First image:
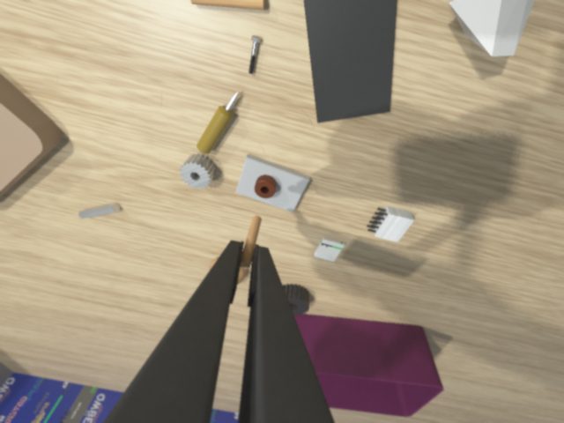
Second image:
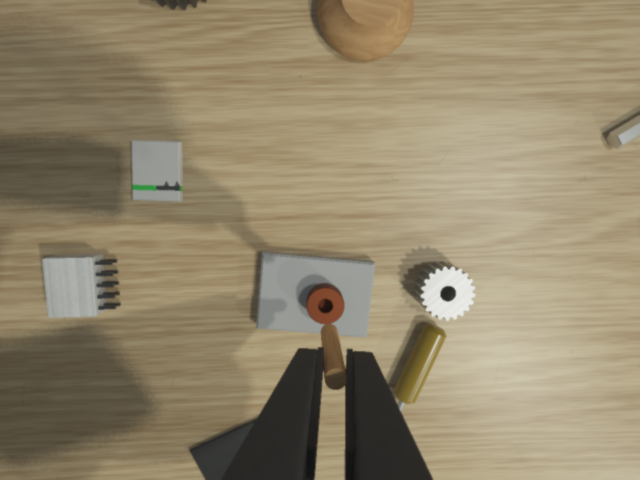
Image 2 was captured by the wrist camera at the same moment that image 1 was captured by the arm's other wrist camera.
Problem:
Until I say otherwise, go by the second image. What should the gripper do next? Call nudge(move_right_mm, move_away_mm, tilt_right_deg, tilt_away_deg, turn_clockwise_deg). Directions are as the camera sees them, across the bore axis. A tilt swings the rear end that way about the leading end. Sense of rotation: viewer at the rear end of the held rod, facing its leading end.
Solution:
nudge(0.0, -0.1, 0, 0, 0)
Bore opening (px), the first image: [264, 190]
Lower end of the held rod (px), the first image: [257, 219]
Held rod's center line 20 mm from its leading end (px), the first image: [251, 240]
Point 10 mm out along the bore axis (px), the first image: [262, 197]
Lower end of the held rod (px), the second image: [329, 331]
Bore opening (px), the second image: [325, 306]
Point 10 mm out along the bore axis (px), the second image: [326, 312]
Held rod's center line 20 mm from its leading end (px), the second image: [332, 352]
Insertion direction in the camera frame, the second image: [-0.03, -0.12, 0.99]
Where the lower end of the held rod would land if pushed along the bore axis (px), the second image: [325, 306]
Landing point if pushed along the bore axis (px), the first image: [264, 189]
